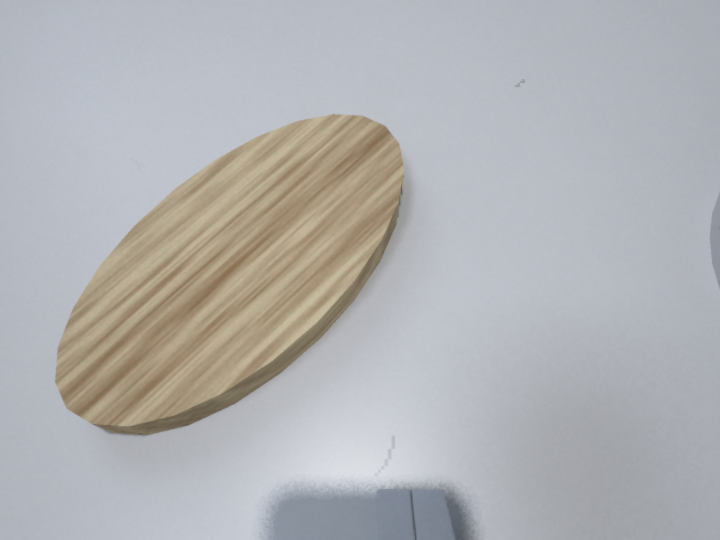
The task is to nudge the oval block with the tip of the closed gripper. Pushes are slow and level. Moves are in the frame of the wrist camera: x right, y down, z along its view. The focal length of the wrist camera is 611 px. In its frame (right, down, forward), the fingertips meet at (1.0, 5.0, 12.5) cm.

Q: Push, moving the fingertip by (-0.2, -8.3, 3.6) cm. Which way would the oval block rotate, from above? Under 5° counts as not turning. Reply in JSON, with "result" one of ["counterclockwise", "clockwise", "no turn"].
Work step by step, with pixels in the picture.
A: The push goes from (409, 513) to (391, 142).
In the picture, it goes mostly up.
The center of mass is at (246, 263).
The push's line passes right of the center of mass.
Pushing up, right of the center of mass, turns it counterclockwise.
Answer: {"result": "counterclockwise"}
